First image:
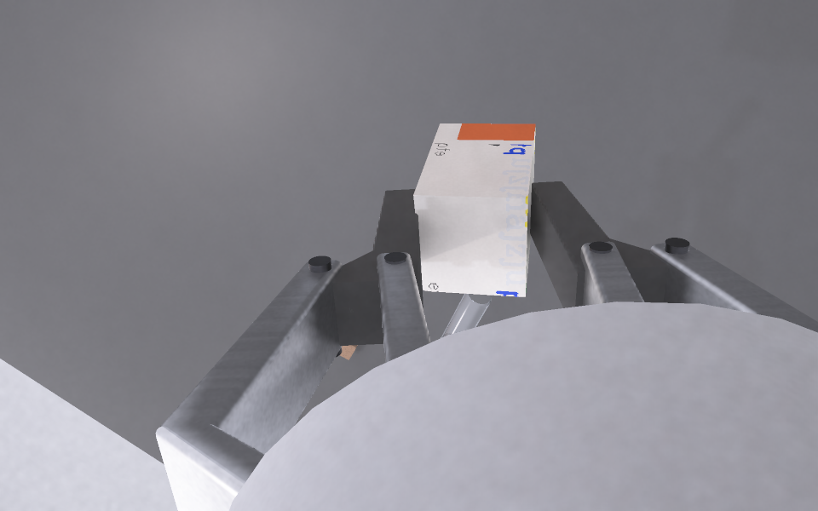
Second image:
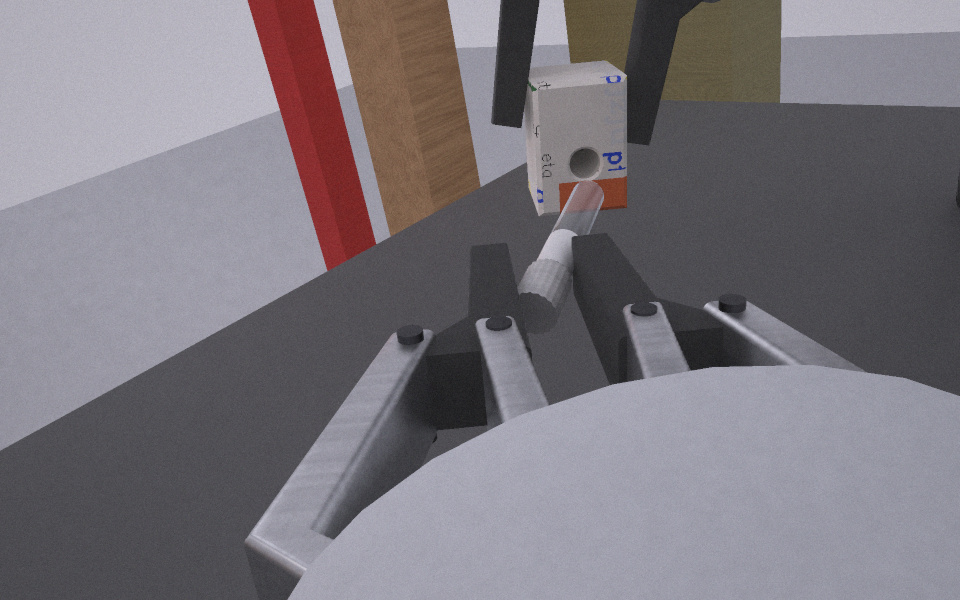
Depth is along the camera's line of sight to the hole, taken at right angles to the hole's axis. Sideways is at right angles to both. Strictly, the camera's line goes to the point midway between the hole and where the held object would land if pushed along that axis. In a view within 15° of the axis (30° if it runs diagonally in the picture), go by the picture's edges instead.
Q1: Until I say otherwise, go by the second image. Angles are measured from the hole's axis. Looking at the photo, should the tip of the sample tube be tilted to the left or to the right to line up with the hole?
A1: To the left.
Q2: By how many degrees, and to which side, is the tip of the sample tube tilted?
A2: 22.8° to the right
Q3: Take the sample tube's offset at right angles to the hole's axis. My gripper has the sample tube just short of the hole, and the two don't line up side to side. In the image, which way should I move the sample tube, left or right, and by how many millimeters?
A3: Right, 3.4 mm
